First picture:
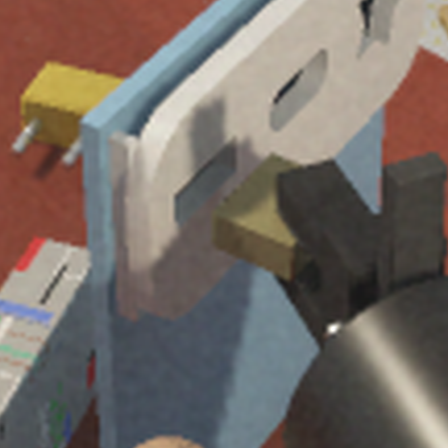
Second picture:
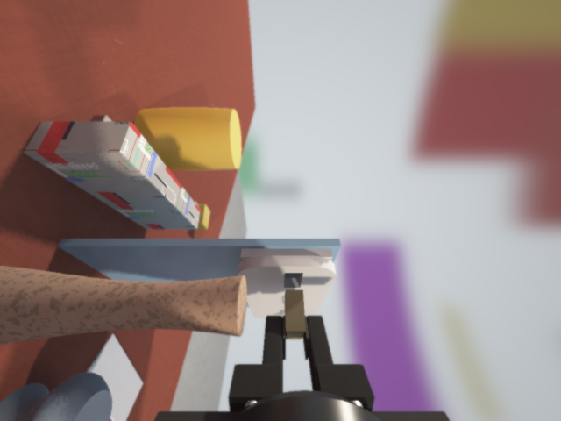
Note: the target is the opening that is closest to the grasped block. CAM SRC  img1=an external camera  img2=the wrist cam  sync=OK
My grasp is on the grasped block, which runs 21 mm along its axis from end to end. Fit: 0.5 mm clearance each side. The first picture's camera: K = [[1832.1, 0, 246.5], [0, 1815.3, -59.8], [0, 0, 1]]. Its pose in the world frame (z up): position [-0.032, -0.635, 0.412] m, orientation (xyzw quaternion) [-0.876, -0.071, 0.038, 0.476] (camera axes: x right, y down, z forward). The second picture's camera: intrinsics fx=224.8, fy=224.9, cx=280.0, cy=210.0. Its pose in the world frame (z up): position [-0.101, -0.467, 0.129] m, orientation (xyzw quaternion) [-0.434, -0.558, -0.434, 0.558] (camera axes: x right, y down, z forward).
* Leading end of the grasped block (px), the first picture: (241, 198)
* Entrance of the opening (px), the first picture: (206, 182)
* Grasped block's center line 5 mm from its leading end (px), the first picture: (259, 206)
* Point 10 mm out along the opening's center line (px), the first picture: (243, 198)
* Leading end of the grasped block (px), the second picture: (293, 296)
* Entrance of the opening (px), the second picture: (292, 280)
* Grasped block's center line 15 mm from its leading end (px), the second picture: (294, 323)
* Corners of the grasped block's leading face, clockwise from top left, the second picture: (286, 289), (302, 289), (299, 301), (285, 301)
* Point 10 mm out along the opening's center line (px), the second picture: (293, 297)
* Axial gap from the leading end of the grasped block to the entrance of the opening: 9.5 mm
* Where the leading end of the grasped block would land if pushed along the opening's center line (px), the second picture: (292, 280)
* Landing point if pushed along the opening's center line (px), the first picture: (206, 184)
